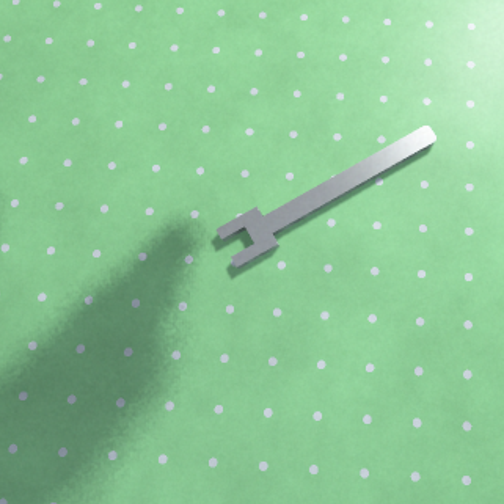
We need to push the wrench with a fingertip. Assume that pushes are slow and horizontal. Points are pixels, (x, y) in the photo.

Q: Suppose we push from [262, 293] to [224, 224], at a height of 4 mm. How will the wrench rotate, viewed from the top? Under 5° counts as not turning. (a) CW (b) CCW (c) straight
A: a
